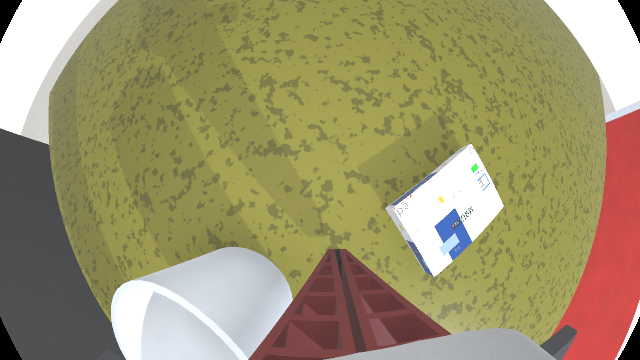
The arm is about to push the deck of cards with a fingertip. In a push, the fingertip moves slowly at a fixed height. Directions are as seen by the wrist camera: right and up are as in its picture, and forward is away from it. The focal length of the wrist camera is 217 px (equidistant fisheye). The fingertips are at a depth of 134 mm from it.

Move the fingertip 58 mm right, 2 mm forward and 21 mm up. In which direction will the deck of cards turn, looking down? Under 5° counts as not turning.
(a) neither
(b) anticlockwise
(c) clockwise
a

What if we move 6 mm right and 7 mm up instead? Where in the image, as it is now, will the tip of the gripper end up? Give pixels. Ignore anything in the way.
(345, 248)

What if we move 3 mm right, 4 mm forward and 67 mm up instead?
(341, 154)

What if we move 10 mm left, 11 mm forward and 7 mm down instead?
(321, 261)

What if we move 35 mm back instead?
(341, 282)
